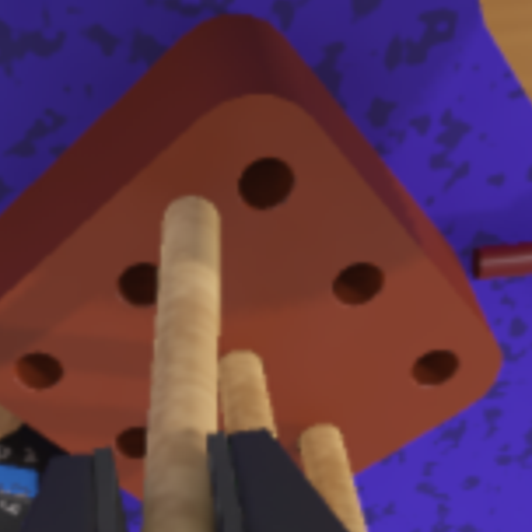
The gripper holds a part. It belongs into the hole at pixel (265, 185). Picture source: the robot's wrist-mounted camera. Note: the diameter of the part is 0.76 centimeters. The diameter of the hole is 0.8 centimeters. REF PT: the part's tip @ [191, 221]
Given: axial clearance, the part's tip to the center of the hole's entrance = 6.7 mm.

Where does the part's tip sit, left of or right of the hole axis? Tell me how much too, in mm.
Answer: left, 11.1 mm
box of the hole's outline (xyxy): [237, 158, 293, 210]
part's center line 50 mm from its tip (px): [179, 490]
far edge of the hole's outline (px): [269, 209]
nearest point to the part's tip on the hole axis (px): [272, 210]
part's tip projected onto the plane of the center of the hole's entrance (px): [187, 195]
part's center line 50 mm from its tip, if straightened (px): [232, 485]
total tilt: 6.3°
